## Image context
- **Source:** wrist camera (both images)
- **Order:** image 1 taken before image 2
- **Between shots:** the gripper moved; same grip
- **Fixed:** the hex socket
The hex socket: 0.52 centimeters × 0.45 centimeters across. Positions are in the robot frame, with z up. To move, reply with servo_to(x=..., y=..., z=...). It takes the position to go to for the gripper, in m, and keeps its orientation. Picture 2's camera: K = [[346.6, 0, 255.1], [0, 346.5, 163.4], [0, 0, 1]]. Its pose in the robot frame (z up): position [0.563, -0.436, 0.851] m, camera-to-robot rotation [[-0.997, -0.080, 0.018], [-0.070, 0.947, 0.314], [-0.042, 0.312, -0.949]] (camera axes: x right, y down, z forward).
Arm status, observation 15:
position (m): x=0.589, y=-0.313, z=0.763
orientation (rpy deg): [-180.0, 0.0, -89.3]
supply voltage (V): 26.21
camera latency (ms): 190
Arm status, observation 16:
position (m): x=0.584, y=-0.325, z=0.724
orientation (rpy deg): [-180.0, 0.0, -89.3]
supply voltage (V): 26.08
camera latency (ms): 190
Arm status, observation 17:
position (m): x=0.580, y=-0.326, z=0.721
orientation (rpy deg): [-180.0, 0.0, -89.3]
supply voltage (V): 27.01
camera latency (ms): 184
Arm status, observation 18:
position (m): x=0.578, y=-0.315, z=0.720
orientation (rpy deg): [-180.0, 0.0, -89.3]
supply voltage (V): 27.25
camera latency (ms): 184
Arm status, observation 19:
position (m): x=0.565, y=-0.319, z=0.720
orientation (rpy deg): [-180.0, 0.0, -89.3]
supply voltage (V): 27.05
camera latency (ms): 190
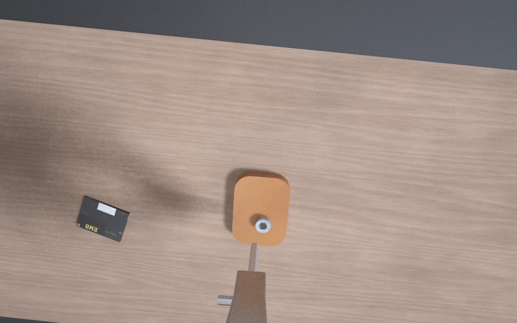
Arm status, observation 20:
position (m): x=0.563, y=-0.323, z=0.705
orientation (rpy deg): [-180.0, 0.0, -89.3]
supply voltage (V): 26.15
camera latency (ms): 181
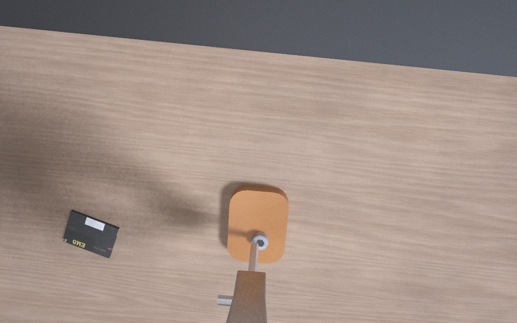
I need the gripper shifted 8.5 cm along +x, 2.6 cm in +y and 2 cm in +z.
servo_to(x=0.648, y=-0.297, z=0.725)

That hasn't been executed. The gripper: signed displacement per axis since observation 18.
x=-0.015, y=-0.008, z=-0.015

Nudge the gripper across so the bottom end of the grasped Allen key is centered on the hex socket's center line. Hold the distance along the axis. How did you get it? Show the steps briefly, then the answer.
Now at x=0.563, y=-0.323, z=0.705
Move by x=-0.003, y=0.001, z=0.000
x: 0.563 - 0.003 = 0.560
y: -0.323 + 0.001 = -0.322
z: 0.705 + 0.000 = 0.705
So: servo_to(x=0.560, y=-0.322, z=0.705)
